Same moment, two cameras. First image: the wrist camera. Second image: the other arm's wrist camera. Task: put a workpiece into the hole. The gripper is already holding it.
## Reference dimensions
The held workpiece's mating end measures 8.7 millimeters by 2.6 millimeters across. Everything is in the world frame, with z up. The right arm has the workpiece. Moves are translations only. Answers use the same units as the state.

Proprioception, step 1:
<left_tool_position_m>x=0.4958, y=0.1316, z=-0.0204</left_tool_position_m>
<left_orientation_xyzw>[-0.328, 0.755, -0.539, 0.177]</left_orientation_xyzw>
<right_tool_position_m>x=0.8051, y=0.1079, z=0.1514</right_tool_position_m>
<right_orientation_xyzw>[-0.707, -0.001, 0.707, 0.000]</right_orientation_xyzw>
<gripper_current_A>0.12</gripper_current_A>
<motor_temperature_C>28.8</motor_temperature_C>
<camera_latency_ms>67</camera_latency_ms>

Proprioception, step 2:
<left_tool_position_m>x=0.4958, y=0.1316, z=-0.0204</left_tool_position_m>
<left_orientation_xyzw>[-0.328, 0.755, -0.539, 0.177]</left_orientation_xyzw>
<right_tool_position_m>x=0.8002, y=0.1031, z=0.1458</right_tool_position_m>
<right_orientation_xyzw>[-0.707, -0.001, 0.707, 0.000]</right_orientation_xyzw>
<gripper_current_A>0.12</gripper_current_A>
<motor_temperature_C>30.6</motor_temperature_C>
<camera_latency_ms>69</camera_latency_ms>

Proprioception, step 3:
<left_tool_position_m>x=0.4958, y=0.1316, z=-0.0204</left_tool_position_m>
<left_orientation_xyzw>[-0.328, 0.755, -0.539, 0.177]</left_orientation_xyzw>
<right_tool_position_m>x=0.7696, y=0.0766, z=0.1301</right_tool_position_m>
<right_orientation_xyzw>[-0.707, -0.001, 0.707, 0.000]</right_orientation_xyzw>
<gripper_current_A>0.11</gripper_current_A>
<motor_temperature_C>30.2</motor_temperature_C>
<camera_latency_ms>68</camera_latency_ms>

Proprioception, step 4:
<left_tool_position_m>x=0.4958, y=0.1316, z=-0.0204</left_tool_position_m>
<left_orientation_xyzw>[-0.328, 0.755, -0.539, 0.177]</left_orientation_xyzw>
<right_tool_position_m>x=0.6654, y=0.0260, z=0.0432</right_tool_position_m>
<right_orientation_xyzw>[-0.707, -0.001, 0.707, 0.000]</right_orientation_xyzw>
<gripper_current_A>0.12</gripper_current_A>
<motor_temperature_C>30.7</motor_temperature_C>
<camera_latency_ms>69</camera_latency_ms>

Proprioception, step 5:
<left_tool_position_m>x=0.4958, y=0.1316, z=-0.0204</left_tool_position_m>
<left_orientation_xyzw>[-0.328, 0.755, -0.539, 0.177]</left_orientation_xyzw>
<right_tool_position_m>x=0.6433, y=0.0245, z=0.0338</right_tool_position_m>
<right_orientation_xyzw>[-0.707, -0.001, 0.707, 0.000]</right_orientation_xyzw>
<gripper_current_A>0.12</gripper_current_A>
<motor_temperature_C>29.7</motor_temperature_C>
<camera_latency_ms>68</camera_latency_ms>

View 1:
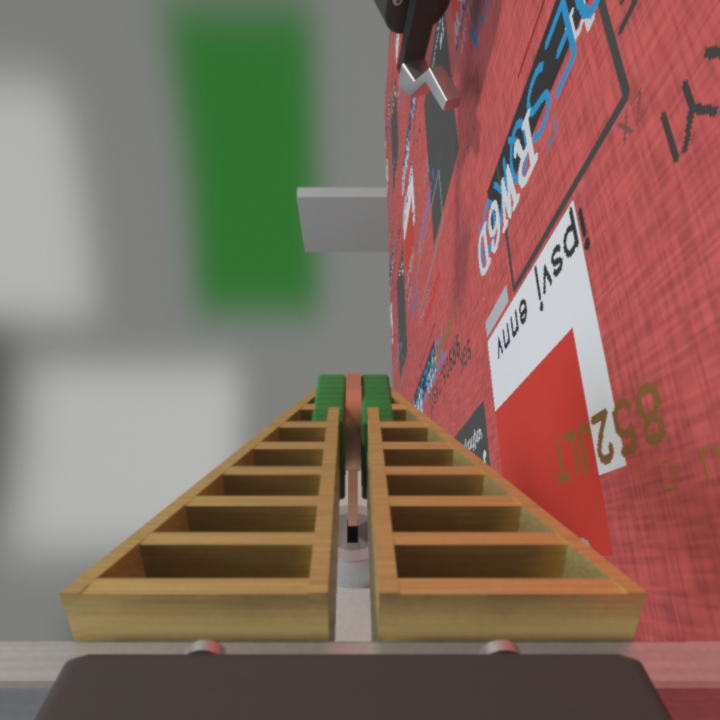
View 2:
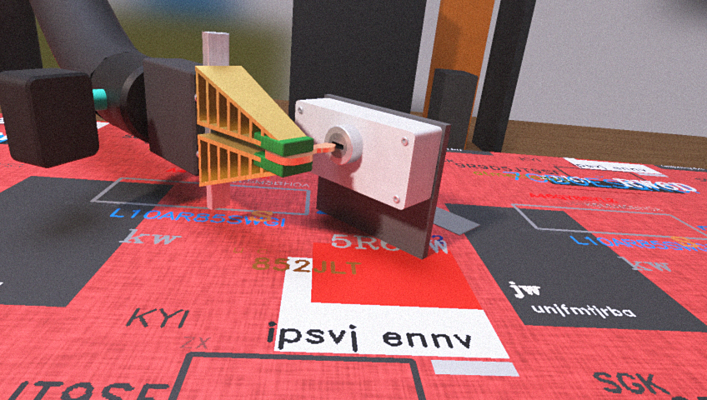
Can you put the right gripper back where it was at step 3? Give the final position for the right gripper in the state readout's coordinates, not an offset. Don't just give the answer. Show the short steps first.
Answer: Now at x=0.6433, y=0.0245, z=0.0338
Move by x=0.1263, y=0.0521, z=0.0963
x: 0.6433 + 0.1263 = 0.7696
y: 0.0245 + 0.0521 = 0.0766
z: 0.0338 + 0.0963 = 0.1301
Final answer: x=0.7696, y=0.0766, z=0.1301

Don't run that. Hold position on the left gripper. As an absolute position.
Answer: x=0.4958, y=0.1316, z=-0.0204
